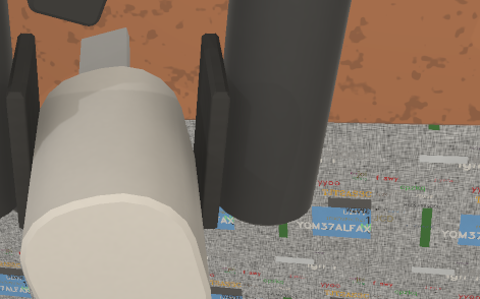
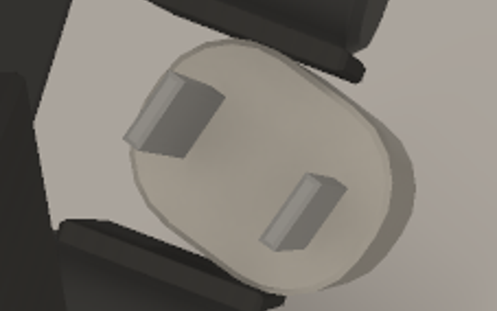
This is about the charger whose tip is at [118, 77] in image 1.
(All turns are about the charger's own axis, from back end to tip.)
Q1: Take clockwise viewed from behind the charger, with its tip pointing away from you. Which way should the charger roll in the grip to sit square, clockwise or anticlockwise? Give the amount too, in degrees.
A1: 16° clockwise
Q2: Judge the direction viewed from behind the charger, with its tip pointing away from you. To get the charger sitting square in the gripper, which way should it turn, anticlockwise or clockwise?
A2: clockwise
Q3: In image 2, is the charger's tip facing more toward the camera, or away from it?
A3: toward
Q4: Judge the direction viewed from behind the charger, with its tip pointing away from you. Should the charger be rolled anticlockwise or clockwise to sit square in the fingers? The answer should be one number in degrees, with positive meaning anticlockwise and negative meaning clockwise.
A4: -16
